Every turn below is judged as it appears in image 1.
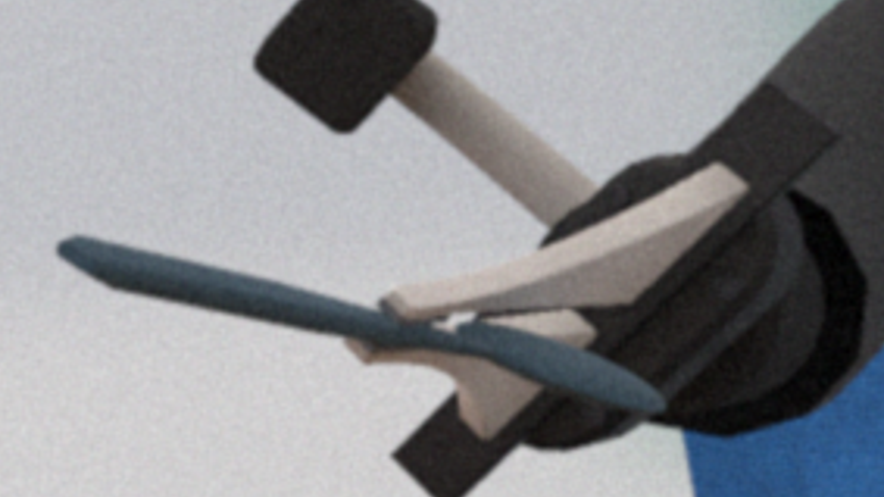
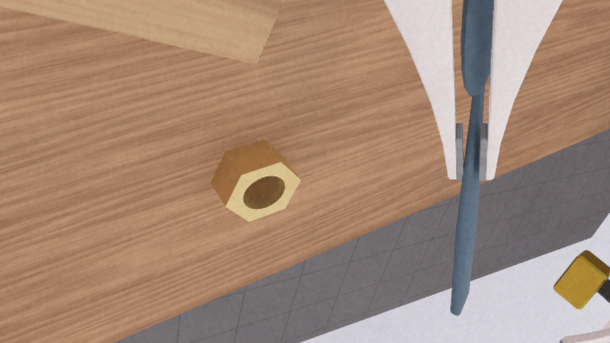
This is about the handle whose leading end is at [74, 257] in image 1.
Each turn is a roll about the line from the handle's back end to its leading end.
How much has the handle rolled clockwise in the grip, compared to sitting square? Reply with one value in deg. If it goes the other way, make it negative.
-17.3

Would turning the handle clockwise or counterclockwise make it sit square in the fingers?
Clockwise

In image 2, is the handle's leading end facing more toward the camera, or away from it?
Away
